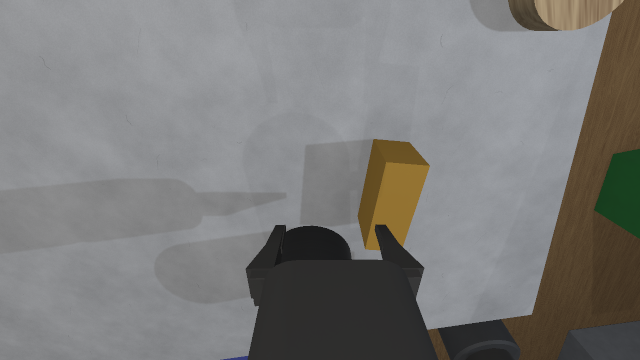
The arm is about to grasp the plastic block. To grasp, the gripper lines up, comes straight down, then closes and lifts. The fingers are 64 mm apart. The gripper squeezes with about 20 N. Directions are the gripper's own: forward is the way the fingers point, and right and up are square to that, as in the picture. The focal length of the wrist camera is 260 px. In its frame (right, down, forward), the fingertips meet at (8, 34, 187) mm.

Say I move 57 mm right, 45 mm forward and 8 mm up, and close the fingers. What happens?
It's held firmly, and lifts cleanly.

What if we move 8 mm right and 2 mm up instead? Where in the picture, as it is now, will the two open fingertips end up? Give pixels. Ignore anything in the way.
(296, 224) and (386, 224)

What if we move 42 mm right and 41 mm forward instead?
(340, 196) and (414, 196)

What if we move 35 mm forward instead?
(290, 200) and (366, 199)

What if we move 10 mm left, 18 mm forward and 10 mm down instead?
(276, 222) and (357, 221)
